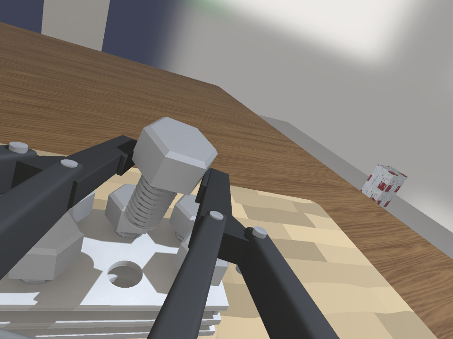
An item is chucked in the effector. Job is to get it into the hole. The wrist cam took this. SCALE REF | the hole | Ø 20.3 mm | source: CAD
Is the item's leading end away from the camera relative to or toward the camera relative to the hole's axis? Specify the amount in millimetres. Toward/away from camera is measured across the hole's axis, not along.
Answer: 0.0 mm
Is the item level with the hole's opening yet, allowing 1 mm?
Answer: no
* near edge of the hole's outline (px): [121, 287]
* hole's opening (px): [125, 273]
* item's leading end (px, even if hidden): [142, 217]
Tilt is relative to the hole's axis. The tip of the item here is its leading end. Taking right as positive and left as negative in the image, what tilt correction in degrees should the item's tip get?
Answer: 9°
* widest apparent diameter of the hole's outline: 35 px
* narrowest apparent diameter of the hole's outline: 27 px
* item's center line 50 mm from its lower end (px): [180, 146]
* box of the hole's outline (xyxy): [107, 260, 142, 287]
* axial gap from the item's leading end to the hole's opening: 43.2 mm
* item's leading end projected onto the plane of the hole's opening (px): [125, 273]
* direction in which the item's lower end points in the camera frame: [-0.50, 0.72, 0.48]
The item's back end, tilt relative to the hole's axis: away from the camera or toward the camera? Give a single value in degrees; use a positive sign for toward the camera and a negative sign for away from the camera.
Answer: 8
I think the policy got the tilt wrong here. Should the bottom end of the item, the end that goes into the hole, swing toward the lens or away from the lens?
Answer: toward
